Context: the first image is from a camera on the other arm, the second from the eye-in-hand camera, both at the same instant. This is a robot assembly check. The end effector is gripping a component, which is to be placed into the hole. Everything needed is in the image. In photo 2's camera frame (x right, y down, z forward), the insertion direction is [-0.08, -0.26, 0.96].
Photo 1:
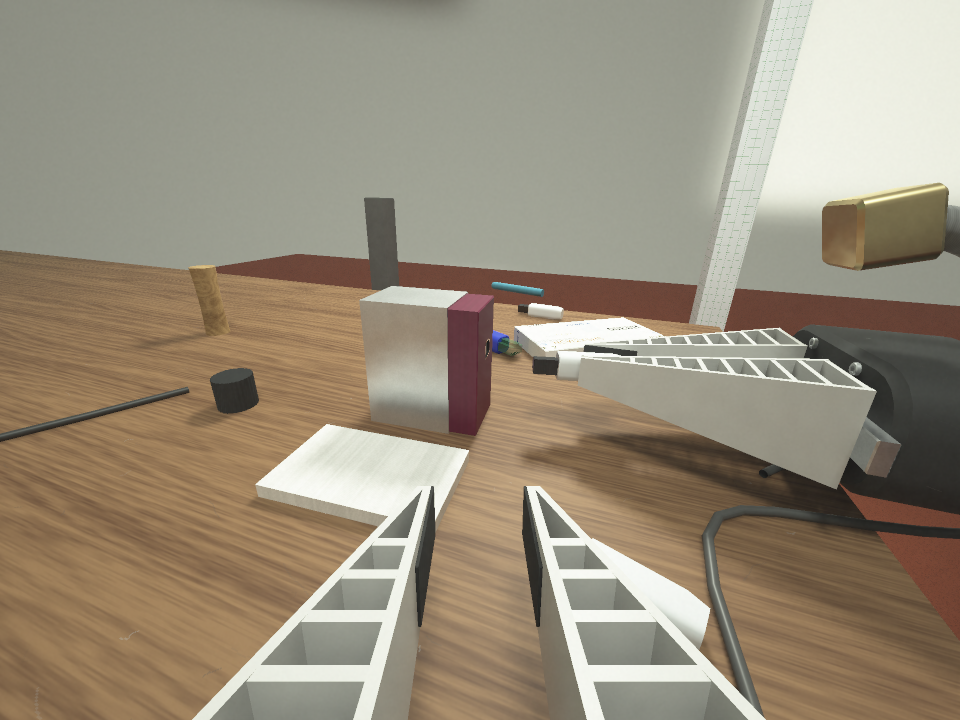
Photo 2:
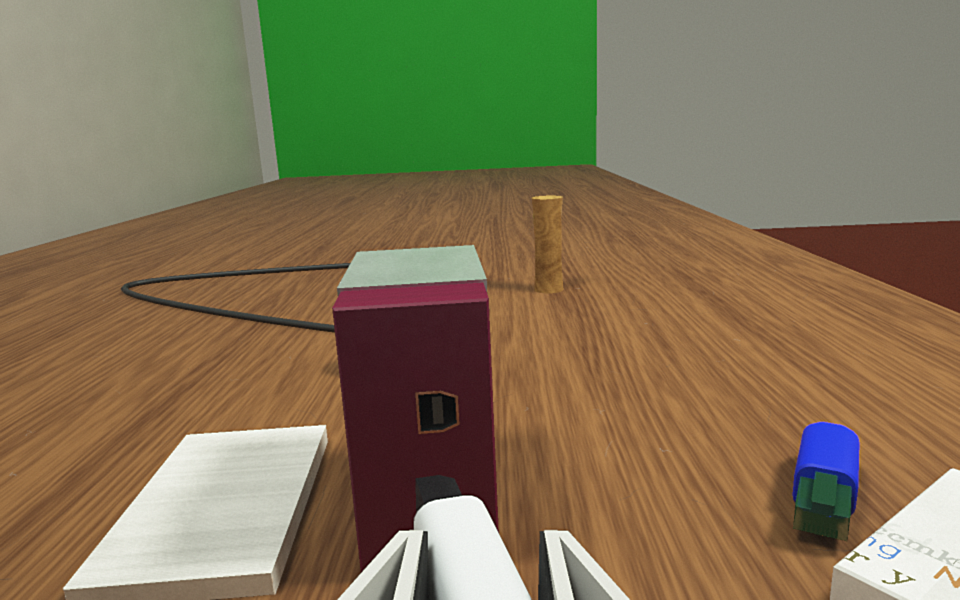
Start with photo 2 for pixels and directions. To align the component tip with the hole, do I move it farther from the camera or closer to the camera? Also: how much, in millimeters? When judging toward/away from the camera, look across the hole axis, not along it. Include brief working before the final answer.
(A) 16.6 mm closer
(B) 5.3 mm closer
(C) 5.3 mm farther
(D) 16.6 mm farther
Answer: Photo 2: tip at (435, 494), hole at (437, 411)
Photo 1: tip at (533, 363), hole at (487, 348)
Let g be the gap along the axis, d the offset away from photo 2's camera, and s the offset to the right in photo 2
s ≈ -1.0 mm
In photo 2 it looks 15.0 mm out along the axis: 0.42 g + 0.91 d + 0.01 s = 15.0
In photo 1 it looks 23.9 mm out along the axis: 0.98 g + 0.07 d + 0.19 s = 23.9
Solving: g = 24.2 mm, d = 5.3 mm
=> B
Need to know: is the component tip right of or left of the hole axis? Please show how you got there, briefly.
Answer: Tip at (435, 494), hole at (437, 411)
Gap along the axis ≈ 24.2 mm
Pushed straight in, it lands at (434, 434)
Its miss has a component of 4.4 px left
Scale that way ≈ 4.57 px/mm
Offset = 4.4 / 4.57 = 1.0 mm
=> Left
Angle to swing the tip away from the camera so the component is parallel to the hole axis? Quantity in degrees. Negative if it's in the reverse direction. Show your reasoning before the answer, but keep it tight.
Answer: Tip at (435, 494)
20 mm back along its center line: (461, 561)
If it were straight, that would be at (436, 563)
The difference has a component of 1.1 px farther from the camera
At about 5.52 px/mm, that's 1.1 / 5.52 = 0.2 mm
Its back end leans asin(0.2 / 20) = 1° that way, so its tip points closer to the camera
=> 1
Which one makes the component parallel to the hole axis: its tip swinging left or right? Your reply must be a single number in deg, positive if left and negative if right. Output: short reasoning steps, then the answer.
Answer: Tip at (435, 494)
20 mm back along its center line: (461, 561)
If it were straight, that would be at (436, 563)
The difference has a component of 25.0 px right
At about 6.41 px/mm, that's 25.0 / 6.41 = 3.9 mm
Its back end leans asin(3.9 / 20) = 11° that way, so its tip points left
=> -11
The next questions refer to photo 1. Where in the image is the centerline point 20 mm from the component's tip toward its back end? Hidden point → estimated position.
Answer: (572, 366)
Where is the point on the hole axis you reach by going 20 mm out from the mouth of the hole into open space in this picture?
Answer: (525, 352)
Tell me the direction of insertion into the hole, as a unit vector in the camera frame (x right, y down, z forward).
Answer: [-0.97, -0.11, 0.23]
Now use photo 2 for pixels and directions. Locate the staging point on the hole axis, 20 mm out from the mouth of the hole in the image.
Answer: (439, 456)
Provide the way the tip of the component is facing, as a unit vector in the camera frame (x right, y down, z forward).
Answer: [-0.27, -0.26, 0.93]
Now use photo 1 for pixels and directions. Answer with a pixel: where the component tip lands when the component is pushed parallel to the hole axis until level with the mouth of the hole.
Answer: (486, 358)
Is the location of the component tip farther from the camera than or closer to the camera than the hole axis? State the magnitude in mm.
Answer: Farther, 1.0 mm
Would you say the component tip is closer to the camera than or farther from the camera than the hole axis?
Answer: Farther
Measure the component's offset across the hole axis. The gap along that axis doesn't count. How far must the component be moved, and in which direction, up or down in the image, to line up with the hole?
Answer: 5.4 mm up
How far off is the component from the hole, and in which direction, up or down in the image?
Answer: 5.4 mm down
